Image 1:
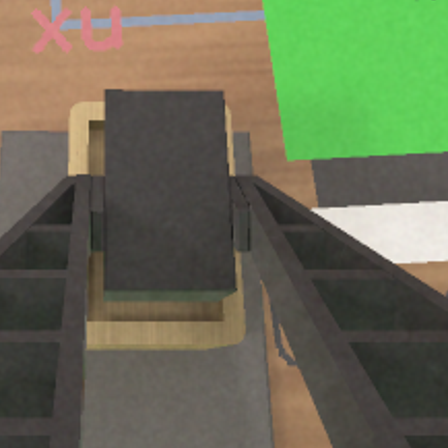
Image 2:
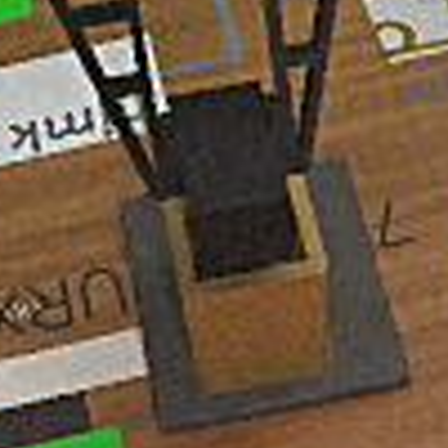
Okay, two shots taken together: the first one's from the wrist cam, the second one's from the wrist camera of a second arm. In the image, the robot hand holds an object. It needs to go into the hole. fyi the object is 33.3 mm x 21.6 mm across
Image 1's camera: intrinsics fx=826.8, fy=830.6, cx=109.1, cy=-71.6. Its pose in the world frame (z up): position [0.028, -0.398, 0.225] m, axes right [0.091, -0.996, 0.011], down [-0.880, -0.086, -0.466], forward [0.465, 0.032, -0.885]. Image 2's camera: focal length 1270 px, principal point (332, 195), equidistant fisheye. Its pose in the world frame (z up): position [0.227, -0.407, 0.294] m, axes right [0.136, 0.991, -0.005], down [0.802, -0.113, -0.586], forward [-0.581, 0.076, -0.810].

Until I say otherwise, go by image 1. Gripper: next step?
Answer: It's lined up and straight, so slide it straight in.
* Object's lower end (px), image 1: (158, 208)
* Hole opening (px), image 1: (152, 215)
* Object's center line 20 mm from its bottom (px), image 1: (165, 189)
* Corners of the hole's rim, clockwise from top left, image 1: (88, 120), (212, 121), (223, 321), (86, 321)
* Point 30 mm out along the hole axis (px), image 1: (163, 186)
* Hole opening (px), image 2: (237, 204)
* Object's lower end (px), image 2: (233, 209)
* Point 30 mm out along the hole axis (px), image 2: (227, 123)
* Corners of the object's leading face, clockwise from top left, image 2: (176, 162), (264, 145), (293, 259), (199, 277)
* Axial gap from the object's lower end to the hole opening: 0 mm
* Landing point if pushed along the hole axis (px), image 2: (233, 210)
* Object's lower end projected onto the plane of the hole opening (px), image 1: (158, 209)
